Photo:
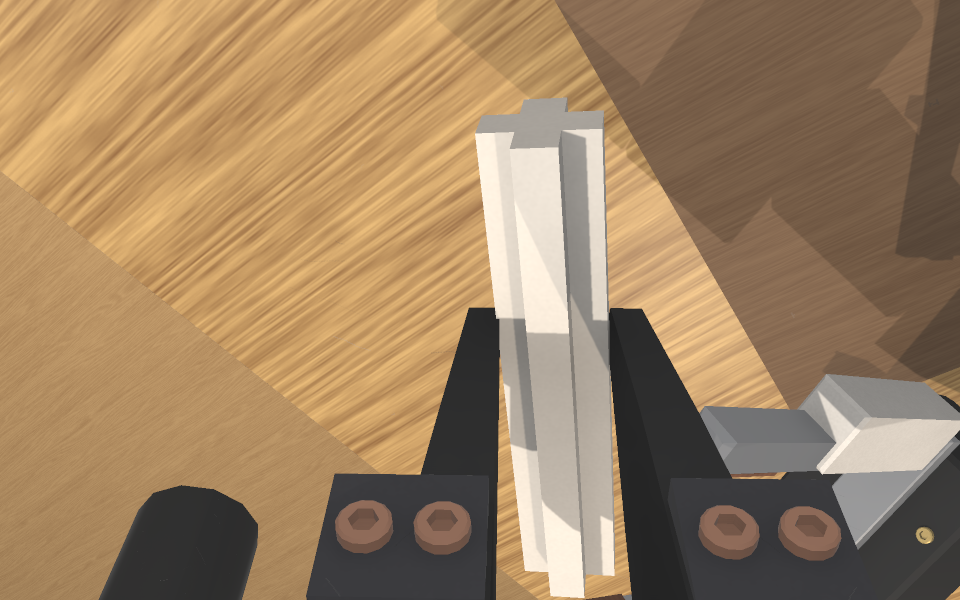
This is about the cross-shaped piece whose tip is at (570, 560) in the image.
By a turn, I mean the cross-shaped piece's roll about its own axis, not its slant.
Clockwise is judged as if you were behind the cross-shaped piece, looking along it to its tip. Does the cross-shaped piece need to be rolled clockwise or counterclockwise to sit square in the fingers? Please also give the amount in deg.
counterclockwise, 7°
